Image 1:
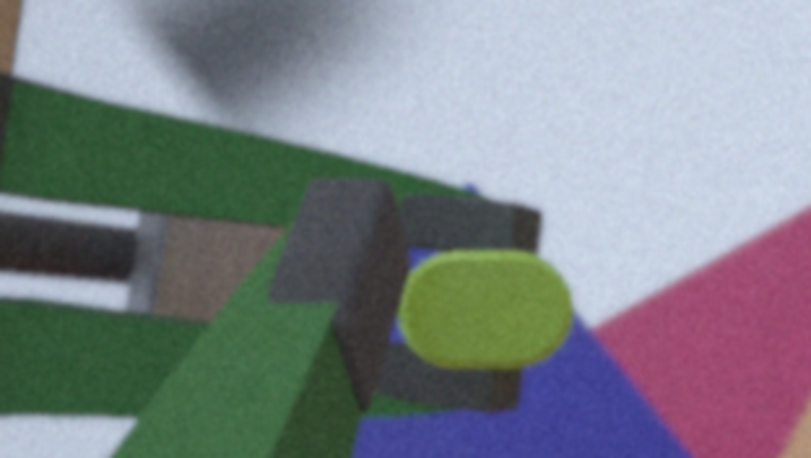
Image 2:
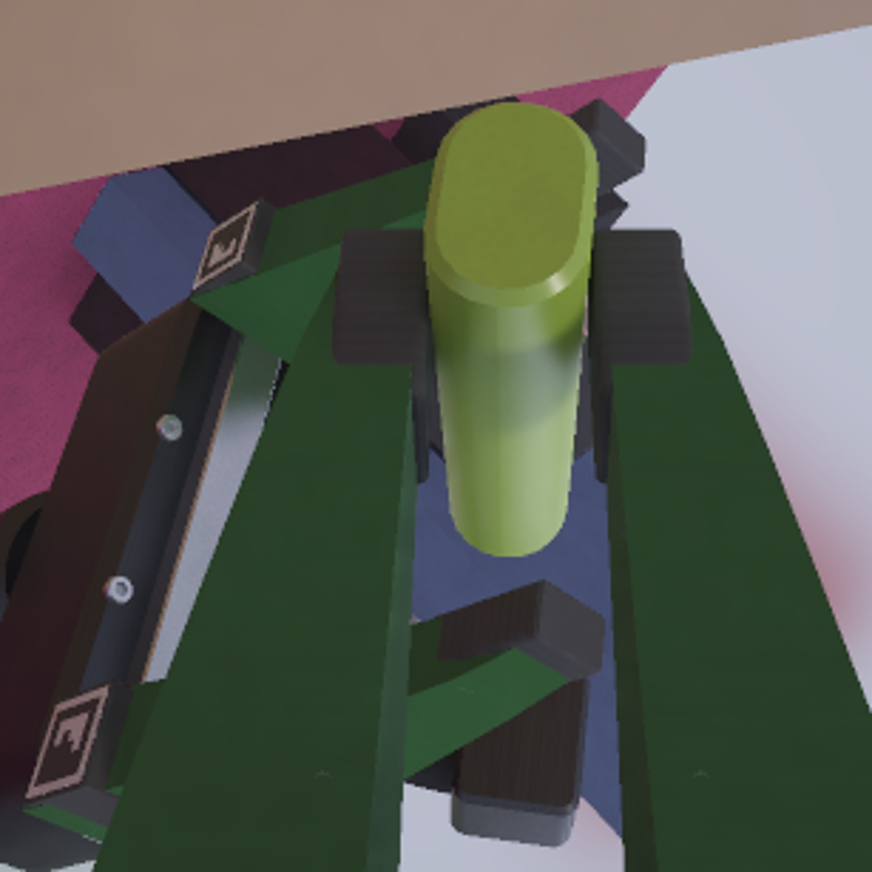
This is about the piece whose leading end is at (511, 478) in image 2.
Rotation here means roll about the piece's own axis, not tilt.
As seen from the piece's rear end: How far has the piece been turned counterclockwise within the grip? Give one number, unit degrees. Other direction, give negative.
-7

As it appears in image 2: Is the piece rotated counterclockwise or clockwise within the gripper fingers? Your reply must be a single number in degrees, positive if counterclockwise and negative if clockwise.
-7

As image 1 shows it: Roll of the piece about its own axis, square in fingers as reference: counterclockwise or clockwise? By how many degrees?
7 deg counterclockwise

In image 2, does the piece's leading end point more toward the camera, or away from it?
away
